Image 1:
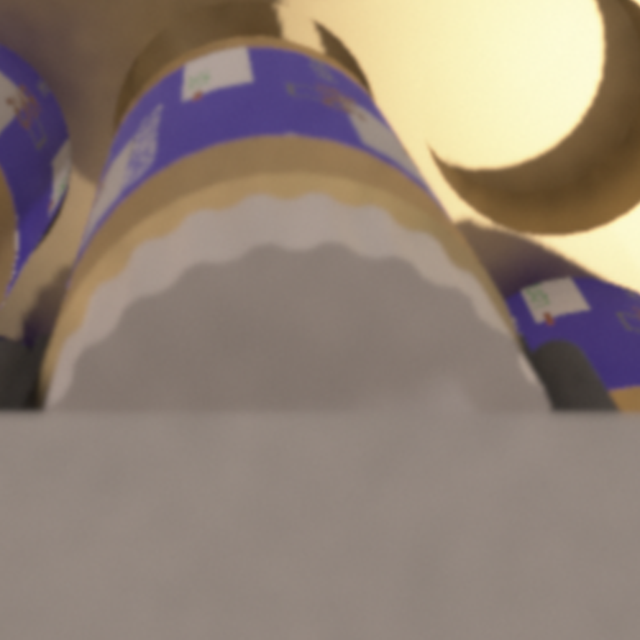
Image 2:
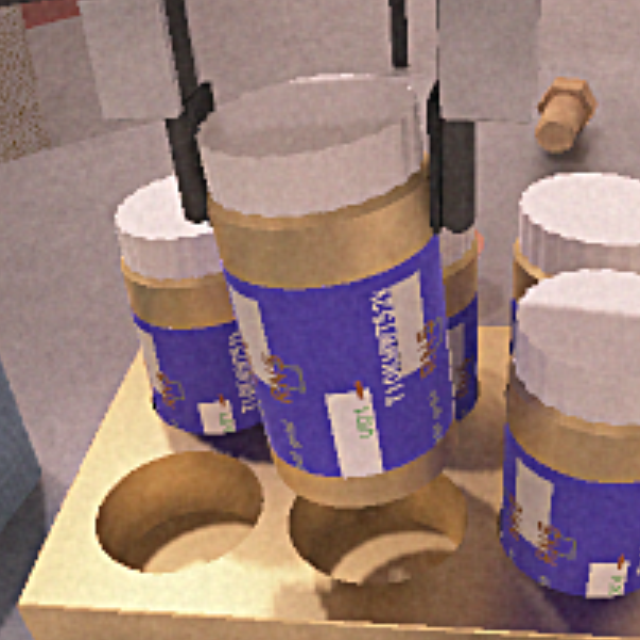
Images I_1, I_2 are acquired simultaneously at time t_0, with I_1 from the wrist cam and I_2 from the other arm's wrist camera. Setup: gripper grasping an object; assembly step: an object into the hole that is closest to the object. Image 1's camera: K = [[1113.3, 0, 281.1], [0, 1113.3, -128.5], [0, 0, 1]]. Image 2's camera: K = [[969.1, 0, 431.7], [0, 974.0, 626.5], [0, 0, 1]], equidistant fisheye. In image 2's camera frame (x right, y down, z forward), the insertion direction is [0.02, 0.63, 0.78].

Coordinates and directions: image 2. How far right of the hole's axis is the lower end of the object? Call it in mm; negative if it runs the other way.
-1
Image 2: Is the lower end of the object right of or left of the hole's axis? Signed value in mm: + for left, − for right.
+1
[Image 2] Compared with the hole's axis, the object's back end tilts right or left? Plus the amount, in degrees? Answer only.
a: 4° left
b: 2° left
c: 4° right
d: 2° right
a
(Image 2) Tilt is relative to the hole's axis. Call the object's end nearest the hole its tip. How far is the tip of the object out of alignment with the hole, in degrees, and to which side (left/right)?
4 degrees, right
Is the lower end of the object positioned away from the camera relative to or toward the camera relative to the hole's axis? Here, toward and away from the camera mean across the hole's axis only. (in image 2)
Away
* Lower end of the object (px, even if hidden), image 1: [252, 177]
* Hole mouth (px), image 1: [246, 132]
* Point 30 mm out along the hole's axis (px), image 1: [239, 189]
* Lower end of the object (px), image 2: [366, 448]
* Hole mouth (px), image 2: [377, 516]
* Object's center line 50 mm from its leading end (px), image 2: [333, 269]
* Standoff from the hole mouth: 22 mm
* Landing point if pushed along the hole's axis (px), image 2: [371, 513]
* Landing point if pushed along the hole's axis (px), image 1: [255, 136]
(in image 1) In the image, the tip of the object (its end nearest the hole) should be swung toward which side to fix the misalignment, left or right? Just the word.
right
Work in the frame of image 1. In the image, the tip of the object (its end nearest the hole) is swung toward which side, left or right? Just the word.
left
